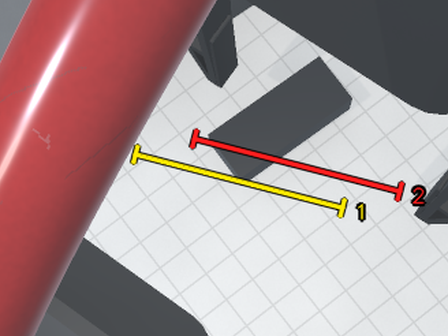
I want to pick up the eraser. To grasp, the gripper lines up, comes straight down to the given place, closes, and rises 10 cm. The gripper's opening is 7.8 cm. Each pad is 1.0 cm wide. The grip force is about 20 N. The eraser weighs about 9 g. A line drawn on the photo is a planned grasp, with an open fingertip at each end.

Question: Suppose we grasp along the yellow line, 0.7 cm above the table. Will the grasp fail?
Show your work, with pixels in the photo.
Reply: Open fingertips: (135, 154) and (342, 207)
Way in: clear.
The fingers overlap it by 0.4 cm from their tips.
They meet a corner or a slope.
That's too steep for friction to hold.
Answer: Yes
